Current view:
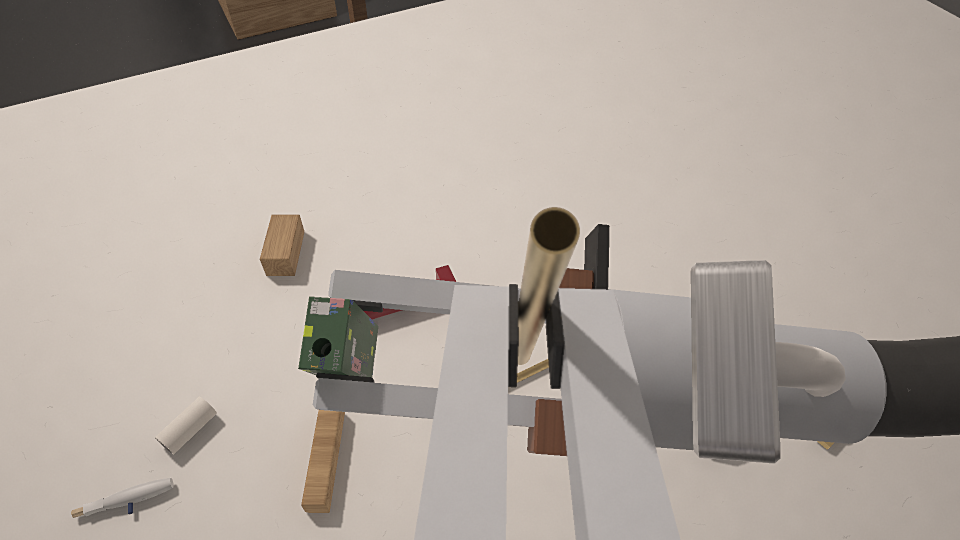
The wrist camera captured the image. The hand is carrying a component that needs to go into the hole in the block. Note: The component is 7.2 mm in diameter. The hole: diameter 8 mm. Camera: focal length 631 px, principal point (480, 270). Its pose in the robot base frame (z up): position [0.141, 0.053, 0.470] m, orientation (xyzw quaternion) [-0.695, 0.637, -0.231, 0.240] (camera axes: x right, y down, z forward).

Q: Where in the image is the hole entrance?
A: (321, 347)
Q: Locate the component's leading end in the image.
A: (520, 354)
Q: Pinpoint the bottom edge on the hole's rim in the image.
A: (321, 357)
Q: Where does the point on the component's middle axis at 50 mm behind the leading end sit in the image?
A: (526, 331)
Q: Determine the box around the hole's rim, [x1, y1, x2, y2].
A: [312, 337, 331, 357]
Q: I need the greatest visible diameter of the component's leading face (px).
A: 20 px
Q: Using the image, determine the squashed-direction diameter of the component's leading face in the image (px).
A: 20 px
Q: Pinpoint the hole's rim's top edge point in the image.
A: (322, 337)
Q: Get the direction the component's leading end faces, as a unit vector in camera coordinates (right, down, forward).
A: [0.03, 0.26, 0.97]
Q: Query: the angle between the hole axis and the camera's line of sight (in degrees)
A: 17 degrees
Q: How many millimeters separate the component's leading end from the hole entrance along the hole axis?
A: 29.7 mm
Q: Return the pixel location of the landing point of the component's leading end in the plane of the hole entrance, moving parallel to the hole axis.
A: (517, 364)
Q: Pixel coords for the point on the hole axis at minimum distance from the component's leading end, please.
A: (300, 335)
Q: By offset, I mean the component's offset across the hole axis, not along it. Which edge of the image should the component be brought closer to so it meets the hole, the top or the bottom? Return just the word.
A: top
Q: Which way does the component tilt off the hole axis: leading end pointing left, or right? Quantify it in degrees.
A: 0 degrees
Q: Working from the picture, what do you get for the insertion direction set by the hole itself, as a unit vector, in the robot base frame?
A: [0.41, 0.00, -0.91]
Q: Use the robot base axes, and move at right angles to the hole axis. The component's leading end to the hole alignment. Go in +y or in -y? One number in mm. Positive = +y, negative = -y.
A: 79.7
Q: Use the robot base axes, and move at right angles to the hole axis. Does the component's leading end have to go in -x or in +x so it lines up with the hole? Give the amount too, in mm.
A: +x, 0.6 mm
